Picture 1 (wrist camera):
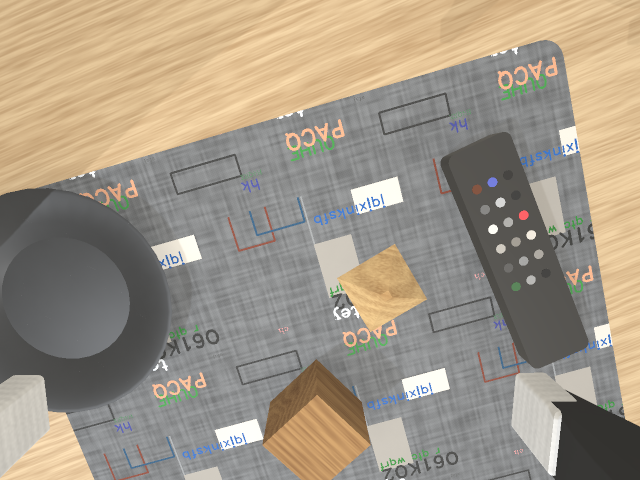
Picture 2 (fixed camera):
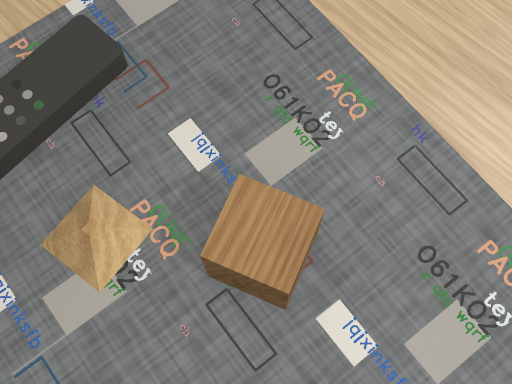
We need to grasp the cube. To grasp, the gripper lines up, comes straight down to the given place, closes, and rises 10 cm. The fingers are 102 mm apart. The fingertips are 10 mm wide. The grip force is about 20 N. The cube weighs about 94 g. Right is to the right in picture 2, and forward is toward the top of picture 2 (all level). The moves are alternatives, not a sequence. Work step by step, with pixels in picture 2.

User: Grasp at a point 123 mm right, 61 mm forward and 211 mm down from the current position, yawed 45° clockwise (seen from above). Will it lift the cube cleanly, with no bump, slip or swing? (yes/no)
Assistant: Open fingertips: [226, 323] and [290, 177]
Their height above the table: 17 mm
Way in: clear.
The fingers overlap it by 37 mm from their tips.
Width at the pads: 53 mm
Once gripped, the pads press on it head-on.
Weight: about 94 g
Center of mass: [263, 244], 3 mm horizontally from the middle of where it's gripped
The pads can hold that.
Answer: yes

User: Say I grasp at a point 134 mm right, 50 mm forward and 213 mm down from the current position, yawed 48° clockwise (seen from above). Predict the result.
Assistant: Open fingertips: [241, 340] and [311, 195]
Their height above the table: 15 mm
Way in: clear.
The fingers overlap it by 39 mm from their tips.
Width at the pads: 54 mm
Once gripped, the pads press on it head-on.
Weight: about 94 g
Center of mass: [263, 244], 12 mm horizontally from the middle of where it's gripped
The pads can hold that.
Answer: It's held firmly, and lifts cleanly.

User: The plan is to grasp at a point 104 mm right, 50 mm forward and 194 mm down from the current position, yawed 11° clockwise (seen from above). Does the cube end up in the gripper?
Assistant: Open fingertips: [213, 179] and [242, 345]
Their height above the table: 33 mm
Way in: clear.
The fingers overlap it by 21 mm from their tips.
They meet a corner or a slope.
That's too steep for friction to hold.
Answer: No

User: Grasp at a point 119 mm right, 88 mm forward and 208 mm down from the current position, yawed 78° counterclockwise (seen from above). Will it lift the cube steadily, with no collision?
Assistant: Open fingertips: [173, 218] and [332, 192]
Their height above the table: 20 mm
Way in: clear.
The fingers overlap it by 34 mm from their tips.
They meet a corner or a slope.
That's too steep for friction to hold.
Answer: No.

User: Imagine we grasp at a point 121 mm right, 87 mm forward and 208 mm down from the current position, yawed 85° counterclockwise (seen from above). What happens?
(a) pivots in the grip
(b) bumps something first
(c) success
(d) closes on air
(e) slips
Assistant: Open fingertips: [178, 228] and [332, 183]
Their height above the table: 19 mm
Way in: clear.
The fingers overlap it by 34 mm from their tips.
They meet a corner or a slope.
That's too steep for friction to hold.
Answer: e

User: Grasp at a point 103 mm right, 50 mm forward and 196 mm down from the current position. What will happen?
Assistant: Open fingertips: [197, 184] and [257, 339]
Their height above the table: 31 mm
Way in: clear.
The fingers overlap it by 23 mm from their tips.
They meet a corner or a slope.
That's too steep for friction to hold.
Answer: It slips out as the fingers close.
